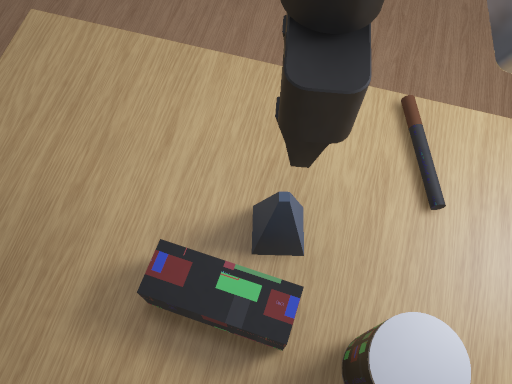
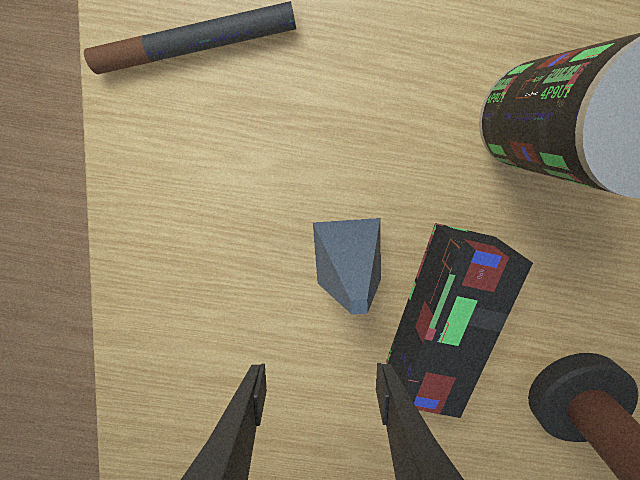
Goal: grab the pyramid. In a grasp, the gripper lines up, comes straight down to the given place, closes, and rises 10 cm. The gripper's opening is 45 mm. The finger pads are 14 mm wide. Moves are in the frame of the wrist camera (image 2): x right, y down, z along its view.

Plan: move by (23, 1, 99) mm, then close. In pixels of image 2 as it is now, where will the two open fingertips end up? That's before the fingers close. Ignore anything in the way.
(320, 323) and (386, 323)

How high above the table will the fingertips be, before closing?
65 mm

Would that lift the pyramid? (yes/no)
no

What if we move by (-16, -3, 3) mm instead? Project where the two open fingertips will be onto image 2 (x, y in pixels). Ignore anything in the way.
(229, 367) and (337, 366)

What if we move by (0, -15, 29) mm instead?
(274, 323) and (366, 323)

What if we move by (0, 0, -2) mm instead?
(265, 378) and (377, 378)

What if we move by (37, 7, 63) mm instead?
(344, 347) and (421, 346)

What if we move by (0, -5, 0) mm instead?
(266, 364) and (376, 363)

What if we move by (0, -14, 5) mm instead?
(267, 338) and (374, 337)

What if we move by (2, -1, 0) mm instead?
(270, 373) and (380, 372)

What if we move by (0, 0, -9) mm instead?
(262, 386) and (380, 385)
